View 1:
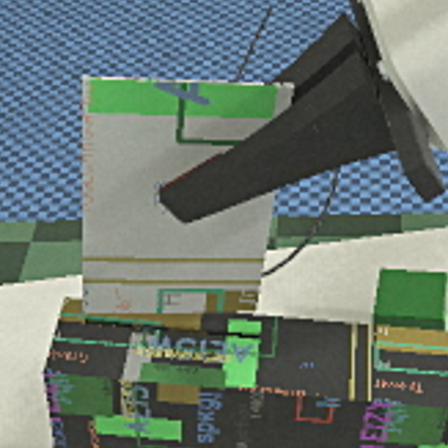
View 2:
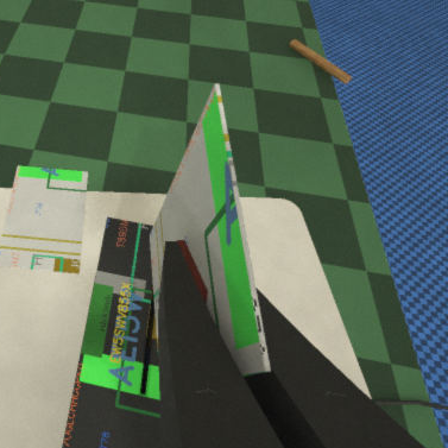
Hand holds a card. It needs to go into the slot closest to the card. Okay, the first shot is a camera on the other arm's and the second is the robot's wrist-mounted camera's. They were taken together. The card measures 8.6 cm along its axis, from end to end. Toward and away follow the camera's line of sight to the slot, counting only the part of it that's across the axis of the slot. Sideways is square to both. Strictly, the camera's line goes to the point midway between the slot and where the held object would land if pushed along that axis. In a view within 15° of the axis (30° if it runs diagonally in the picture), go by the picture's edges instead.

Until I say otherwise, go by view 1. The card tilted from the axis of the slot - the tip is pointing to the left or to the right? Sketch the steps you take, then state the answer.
Tip at (170, 312)
50 mm back along its center line: (180, 189)
If it were straight, that would be at (167, 188)
The difference has a component of 12.9 px to the right
At about 3.61 px/mm, that's 12.9 / 3.61 = 3.6 mm
Its tail end leans asin(3.6 / 50) = 4° that way, so its tip points to the left
Final answer: left
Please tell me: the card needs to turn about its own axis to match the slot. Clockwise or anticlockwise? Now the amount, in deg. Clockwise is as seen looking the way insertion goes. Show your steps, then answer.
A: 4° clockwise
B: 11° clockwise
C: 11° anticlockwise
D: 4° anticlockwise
Across its tip, its midline runs from (86, 312) to (251, 311)
Matched to the slot, that would run from (88, 300) to (251, 323)
So it's rolled about 11° anticlockwise
Final answer: B
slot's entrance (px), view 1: (171, 327)
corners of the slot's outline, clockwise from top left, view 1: (87, 317), (256, 333), (256, 337), (86, 322)
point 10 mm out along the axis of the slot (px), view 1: (171, 305)
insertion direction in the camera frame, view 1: [-0.07, 0.68, 0.73]
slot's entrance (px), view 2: (152, 313)
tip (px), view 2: (155, 307)
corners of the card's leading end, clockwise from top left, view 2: (149, 238), (152, 238), (162, 386), (160, 386)
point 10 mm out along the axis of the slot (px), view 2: (157, 305)
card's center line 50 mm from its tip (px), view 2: (189, 264)
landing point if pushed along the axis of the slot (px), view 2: (152, 312)
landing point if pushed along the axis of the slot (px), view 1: (170, 327)
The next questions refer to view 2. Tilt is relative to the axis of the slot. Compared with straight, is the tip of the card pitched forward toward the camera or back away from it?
The tip is pitched back away from the camera.
